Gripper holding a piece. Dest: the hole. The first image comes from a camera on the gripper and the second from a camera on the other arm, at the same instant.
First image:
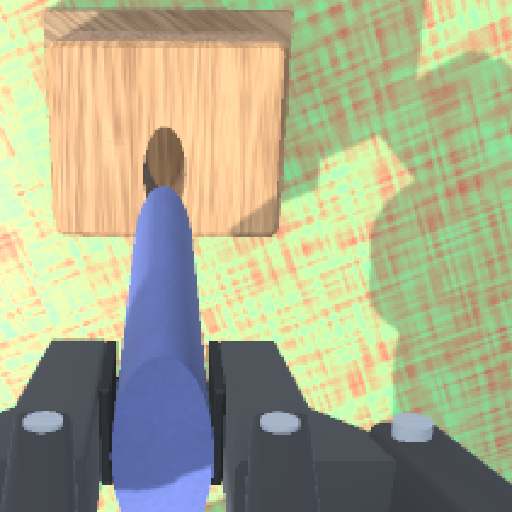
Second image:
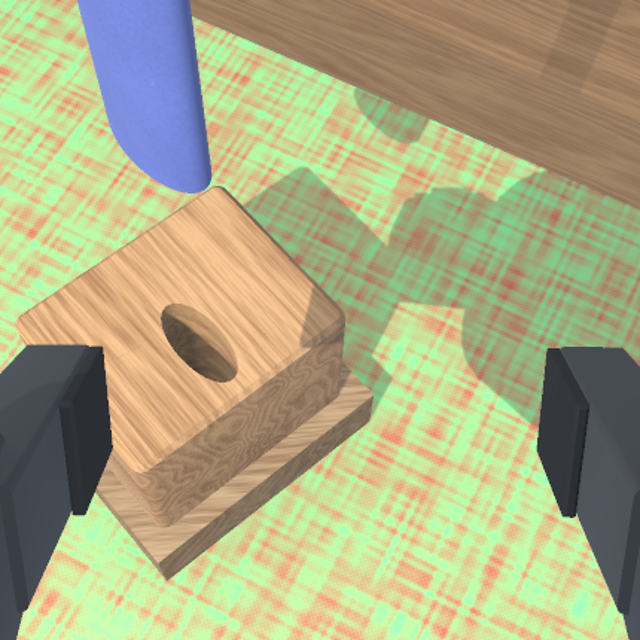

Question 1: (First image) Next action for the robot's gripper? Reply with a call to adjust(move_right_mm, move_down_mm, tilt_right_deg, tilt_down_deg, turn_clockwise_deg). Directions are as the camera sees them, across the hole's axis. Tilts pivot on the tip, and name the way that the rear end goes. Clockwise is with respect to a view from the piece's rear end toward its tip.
adjust(0.1, 0.0, 0, 0, 0)
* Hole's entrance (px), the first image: (164, 174)
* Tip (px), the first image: (163, 249)
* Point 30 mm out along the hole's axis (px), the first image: (164, 195)
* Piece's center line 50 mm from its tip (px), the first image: (162, 326)
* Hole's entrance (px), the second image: (199, 342)
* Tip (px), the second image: (158, 142)
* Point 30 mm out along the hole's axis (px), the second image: (188, 287)
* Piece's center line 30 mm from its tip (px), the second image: (136, 30)
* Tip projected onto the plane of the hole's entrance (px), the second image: (198, 342)
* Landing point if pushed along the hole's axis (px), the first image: (164, 174)
